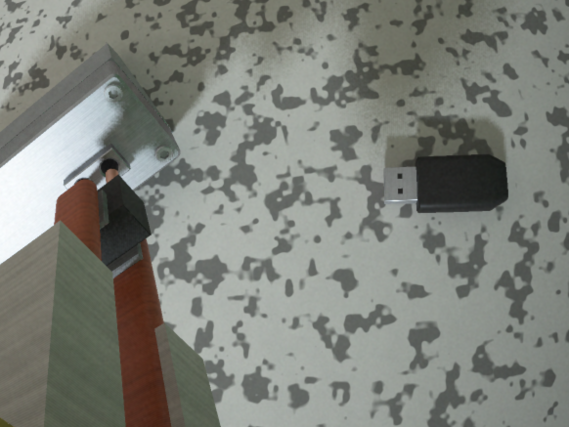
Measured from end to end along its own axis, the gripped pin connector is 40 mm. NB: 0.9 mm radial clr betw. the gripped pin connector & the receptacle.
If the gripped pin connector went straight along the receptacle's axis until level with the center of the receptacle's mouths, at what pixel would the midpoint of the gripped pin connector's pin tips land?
(98, 179)

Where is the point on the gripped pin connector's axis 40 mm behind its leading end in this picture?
(102, 244)

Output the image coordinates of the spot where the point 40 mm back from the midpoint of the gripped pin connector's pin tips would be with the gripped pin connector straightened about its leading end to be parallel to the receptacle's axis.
(102, 244)

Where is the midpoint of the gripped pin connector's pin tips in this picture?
(98, 184)

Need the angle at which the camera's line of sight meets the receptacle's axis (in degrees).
25°

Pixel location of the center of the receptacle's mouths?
(96, 177)

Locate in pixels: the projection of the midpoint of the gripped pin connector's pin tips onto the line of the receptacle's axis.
(97, 183)

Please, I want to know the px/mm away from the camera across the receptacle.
2.5

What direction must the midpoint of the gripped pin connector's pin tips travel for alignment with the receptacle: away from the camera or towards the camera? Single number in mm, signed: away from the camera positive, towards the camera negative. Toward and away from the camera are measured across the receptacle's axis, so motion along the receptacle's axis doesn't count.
-1

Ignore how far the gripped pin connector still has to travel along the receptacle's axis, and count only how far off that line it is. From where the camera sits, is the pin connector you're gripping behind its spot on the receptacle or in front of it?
Behind

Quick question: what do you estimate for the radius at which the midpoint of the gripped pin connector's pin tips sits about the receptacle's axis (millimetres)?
1 mm
